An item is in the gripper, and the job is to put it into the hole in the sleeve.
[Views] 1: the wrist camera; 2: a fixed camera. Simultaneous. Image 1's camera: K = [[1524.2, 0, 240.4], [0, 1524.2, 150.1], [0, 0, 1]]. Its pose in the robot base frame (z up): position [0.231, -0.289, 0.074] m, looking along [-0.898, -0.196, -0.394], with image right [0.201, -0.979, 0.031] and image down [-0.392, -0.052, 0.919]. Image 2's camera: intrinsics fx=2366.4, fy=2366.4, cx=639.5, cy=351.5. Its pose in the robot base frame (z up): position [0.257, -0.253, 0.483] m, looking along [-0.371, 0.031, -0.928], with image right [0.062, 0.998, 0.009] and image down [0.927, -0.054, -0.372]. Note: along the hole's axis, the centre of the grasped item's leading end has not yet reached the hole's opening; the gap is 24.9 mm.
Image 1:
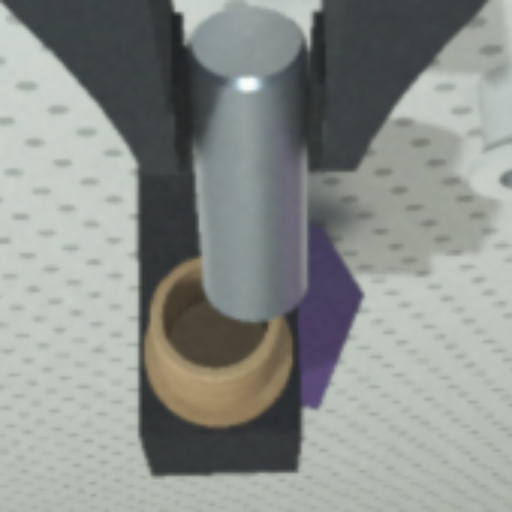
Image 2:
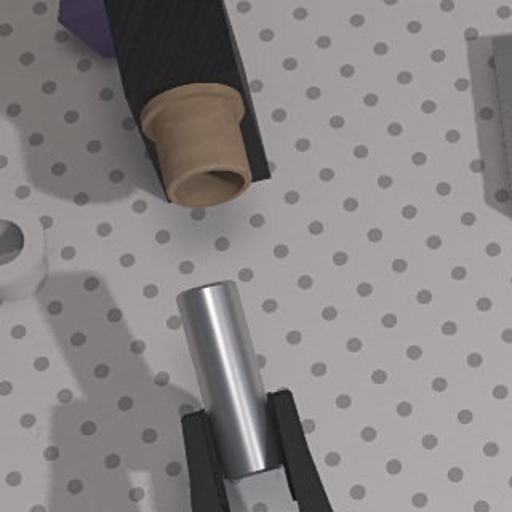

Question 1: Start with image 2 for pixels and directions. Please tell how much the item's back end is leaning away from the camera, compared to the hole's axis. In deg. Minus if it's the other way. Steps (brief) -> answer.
If it were straight, the item would be seen about 65° from end-on
It's seen about 85° from end-on
Its back end leans 85 - 65 = 20° further from the camera, so its leading end points nearer to the camera
So: 20
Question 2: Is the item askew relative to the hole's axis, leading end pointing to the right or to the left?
left
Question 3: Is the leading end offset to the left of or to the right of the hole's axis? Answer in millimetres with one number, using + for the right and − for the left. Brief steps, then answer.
Leading end at (205, 287), hole at (209, 187)
Gap along the axis ≈ 24.9 mm
Pushed straight in, it lands at (181, 187)
Its miss has a component of 27.2 px to the left
Scale that way ≈ 4.59 px/mm
Offset = 27.2 / 4.59 = 5.9 mm
So: -5.9
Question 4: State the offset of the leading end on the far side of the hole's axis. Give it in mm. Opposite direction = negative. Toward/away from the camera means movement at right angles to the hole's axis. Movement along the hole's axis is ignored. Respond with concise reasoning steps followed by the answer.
Image 2: leading end at (205, 287), hole at (209, 187)
Image 1: leading end at (255, 283), hole at (215, 315)
Let g be the gap along the axis, d the offset away from image 2's camera, and s the offset to the right in image 2
s ≈ -5.9 mm
In image 2 it looks 20.7 mm out along the axis: 0.89 g + 0.46 d = 20.7
In image 1 it looks 3.6 mm out along the axis: 0.29 g + 0.95 d + 0.11 s = 3.6
Solving: g = 24.9 mm, d = -3.1 mm
So: -3.1
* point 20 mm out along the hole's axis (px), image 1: (211, 271)
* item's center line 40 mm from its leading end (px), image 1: (246, 55)
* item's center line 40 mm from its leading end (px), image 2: (252, 465)
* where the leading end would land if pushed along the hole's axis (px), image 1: (255, 338)
